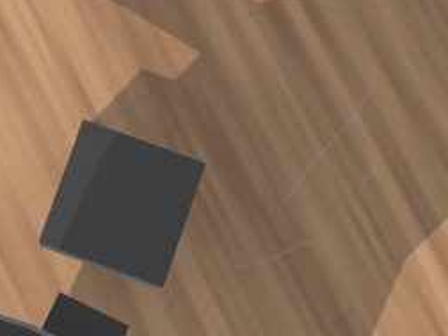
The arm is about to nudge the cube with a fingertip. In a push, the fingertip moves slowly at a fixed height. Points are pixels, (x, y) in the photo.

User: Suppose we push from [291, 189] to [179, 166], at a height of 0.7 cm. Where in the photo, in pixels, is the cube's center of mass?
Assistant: [119, 206]

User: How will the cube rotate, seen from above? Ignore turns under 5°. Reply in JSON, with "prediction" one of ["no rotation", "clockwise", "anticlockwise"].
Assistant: {"prediction": "anticlockwise"}
